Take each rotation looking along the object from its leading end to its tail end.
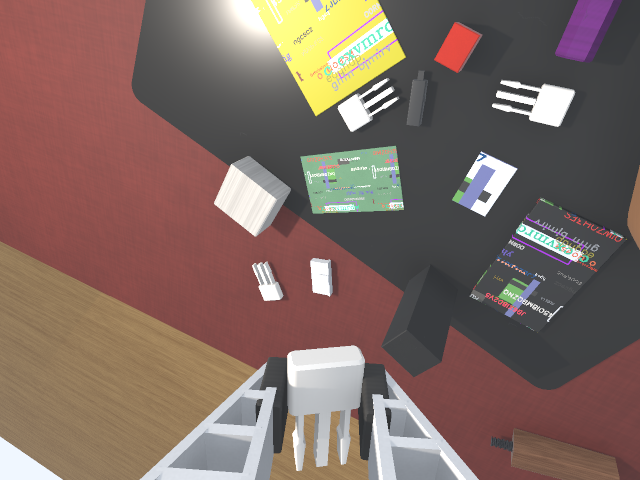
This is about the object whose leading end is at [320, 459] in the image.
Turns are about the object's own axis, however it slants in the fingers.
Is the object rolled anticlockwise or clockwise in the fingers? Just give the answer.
Clockwise
